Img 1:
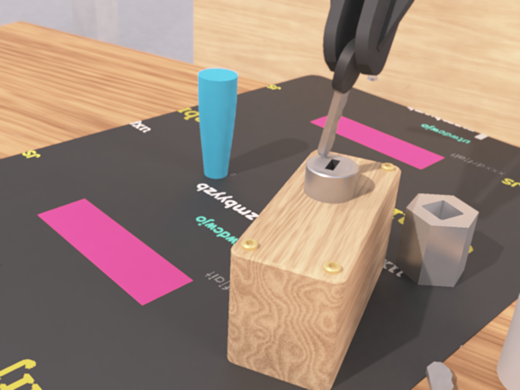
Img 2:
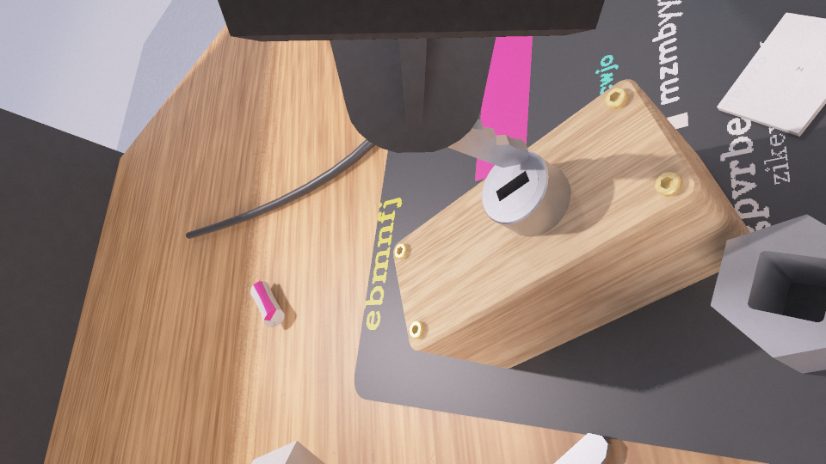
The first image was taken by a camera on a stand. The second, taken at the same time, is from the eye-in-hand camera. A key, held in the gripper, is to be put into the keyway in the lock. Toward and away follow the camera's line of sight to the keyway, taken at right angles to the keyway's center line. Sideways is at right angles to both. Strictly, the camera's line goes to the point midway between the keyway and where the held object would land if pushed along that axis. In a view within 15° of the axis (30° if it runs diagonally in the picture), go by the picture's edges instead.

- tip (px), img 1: (323, 155)
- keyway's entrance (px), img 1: (332, 164)
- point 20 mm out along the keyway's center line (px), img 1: (338, 115)
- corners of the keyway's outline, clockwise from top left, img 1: (331, 158), (340, 160), (333, 170), (324, 168)
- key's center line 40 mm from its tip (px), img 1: (351, 60)
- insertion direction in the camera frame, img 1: [-0.05, 0.87, 0.49]
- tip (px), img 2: (521, 157)
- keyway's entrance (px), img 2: (512, 186)
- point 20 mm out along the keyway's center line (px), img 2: (462, 155)
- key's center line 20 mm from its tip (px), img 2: (474, 137)
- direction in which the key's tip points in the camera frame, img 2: [0.69, 0.12, 0.71]
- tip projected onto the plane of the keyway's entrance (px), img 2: (523, 158)
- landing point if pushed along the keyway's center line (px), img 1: (323, 156)
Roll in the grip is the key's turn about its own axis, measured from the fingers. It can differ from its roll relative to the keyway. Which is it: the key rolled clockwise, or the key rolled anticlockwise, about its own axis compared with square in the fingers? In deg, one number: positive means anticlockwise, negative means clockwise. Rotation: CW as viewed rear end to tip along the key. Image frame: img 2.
-1.1
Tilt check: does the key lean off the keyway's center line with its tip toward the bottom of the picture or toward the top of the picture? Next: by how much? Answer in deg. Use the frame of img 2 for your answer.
up, 7.1°
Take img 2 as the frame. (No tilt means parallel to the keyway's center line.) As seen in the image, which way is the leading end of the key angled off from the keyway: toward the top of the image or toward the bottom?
top
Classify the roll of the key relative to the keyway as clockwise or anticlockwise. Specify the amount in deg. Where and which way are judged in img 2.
clockwise, 7.5°
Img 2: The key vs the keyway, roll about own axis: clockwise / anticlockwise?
clockwise
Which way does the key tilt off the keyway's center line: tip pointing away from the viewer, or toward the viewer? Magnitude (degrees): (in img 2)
away, 7.8°
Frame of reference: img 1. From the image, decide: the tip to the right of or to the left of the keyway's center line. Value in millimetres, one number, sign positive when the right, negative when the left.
-4.0
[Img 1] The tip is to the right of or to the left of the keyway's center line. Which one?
left
